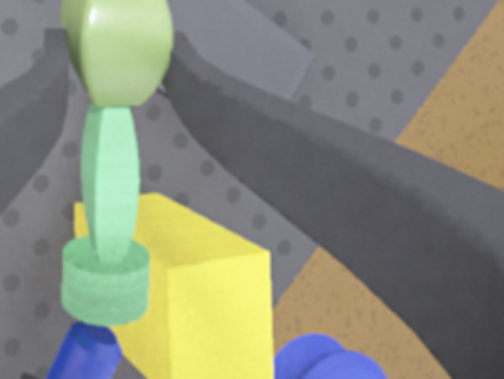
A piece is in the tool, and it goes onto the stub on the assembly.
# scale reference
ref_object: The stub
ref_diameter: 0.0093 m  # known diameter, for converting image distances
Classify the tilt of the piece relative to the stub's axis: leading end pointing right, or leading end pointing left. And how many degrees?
21° right
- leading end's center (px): (105, 303)
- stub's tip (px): (99, 332)
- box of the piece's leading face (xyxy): [61, 281, 148, 327]
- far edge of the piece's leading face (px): (113, 282)
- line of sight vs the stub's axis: 63°
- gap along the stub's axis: 5.2 mm
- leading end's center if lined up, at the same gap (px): (112, 304)
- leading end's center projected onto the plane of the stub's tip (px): (91, 331)
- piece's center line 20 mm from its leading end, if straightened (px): (156, 193)
